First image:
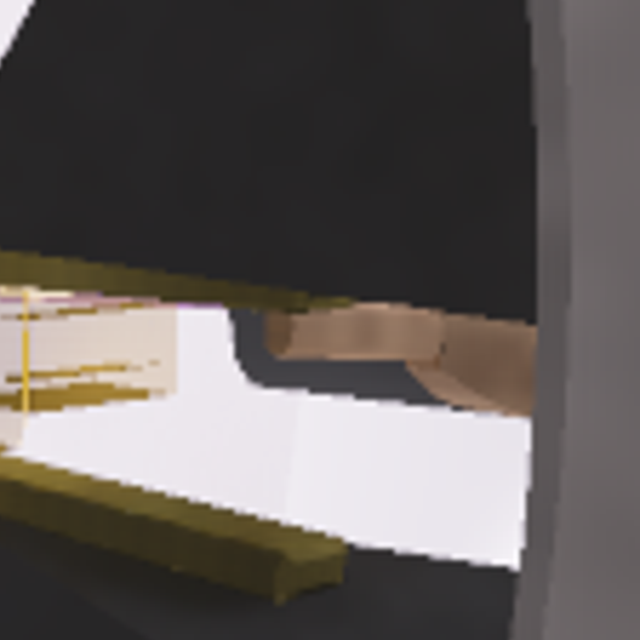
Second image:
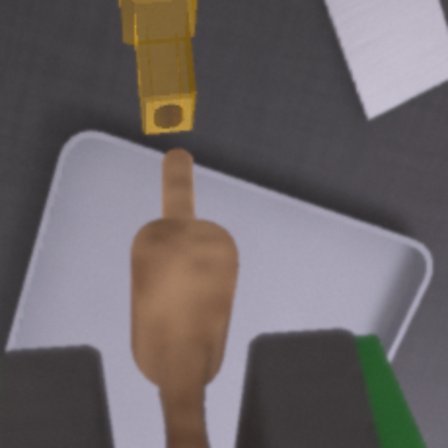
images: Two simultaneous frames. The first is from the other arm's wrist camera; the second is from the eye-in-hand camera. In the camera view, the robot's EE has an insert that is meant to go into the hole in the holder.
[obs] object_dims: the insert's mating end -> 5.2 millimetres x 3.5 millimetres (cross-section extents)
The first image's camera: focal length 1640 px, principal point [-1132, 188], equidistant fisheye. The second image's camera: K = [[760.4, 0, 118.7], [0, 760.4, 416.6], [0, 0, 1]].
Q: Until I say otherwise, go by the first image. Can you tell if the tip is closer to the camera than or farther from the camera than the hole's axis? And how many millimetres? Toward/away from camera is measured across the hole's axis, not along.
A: closer, 4.4 mm
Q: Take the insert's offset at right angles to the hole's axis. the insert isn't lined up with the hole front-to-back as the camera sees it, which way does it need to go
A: back, away from the camera
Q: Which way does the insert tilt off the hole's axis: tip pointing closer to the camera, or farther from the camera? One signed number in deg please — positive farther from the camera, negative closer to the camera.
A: 24
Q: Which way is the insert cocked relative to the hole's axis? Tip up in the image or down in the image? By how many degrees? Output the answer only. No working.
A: up, 8 degrees
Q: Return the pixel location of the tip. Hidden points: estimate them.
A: [278, 327]
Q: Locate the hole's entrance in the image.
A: [139, 334]
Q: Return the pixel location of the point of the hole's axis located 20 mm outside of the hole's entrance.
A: [337, 310]
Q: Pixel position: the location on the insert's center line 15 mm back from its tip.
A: [471, 334]
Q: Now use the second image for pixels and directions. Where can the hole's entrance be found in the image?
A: [168, 116]
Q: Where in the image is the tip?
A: [177, 166]
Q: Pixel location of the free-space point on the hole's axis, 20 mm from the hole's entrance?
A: [183, 275]
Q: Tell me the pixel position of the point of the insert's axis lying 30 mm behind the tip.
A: [183, 381]
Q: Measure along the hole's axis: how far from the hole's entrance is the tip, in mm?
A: 8.7 mm
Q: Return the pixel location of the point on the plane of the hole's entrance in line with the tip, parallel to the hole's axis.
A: [170, 96]
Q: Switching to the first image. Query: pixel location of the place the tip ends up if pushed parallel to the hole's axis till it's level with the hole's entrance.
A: [186, 338]
